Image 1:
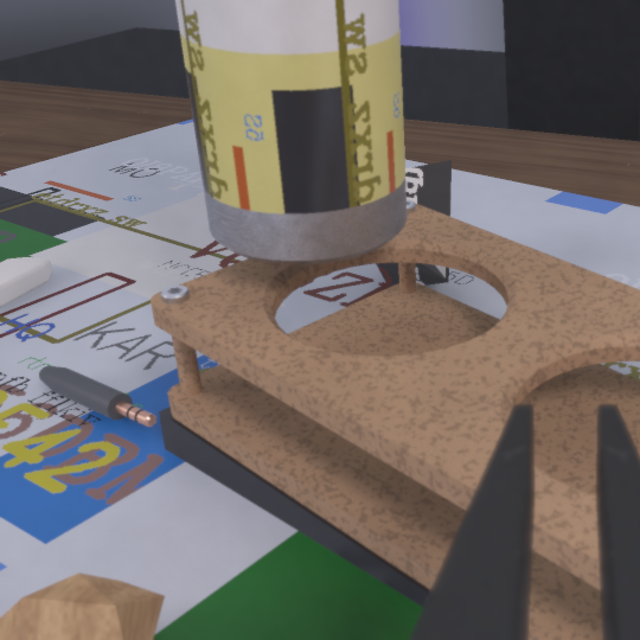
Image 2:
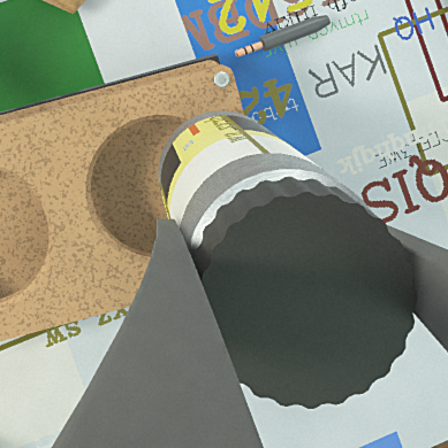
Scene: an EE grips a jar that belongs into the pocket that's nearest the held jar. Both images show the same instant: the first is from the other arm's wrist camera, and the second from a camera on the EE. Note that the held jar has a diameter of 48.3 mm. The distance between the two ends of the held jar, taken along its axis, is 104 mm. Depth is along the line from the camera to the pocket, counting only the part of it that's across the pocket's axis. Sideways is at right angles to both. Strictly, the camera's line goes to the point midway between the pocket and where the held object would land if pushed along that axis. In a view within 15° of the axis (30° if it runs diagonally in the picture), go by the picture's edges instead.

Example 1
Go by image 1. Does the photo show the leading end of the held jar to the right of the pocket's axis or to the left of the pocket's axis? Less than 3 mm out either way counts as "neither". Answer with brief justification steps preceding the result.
Leading end at (310, 226), pocket at (392, 291)
Gap along the axis ≈ 11.9 mm
Pushed straight in, it lands at (314, 268)
Its miss has a component of 75.4 px left
Scale that way ≈ 4.02 px/mm
Offset = 75.4 / 4.02 = 18.8 mm
So: left
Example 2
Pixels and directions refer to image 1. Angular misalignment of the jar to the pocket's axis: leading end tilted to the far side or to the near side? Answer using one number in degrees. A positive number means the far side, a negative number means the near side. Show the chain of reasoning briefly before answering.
If it were straight, the jar would be seen about 66° from end-on
It's seen about 66° from end-on
Its back end leans 66 - 66 = 0°
So: 0
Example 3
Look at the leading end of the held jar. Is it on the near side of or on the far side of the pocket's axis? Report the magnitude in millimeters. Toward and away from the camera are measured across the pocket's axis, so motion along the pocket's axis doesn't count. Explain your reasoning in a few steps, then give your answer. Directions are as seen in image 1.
Image 1: leading end at (310, 226), pocket at (392, 291)
Image 2: leading end at (219, 171), pocket at (161, 189)
Let g be the gap along the axis, d the offset away from image 1's camera, and s the offset to the right in image 1
s ≈ -18.8 mm
In image 1 it looks 17.4 mm out along the axis: 0.89 g + 0.46 d + 0.02 s = 17.4
In image 2 it looks 24.0 mm across the axis (right is positive): 0.77 d - 0.63 s = 24.0
Solving: g = 11.8 mm, d = 15.8 mm
So: far side, 15.8 mm
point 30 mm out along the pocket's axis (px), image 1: (386, 178)
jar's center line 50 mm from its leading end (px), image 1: (292, 25)
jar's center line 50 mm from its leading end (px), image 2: (249, 214)
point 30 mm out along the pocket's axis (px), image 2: (167, 214)
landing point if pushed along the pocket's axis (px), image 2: (214, 163)
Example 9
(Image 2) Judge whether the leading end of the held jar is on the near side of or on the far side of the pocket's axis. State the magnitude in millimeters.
near side, 0.6 mm
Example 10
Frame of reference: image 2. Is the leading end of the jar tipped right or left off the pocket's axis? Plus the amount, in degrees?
0°
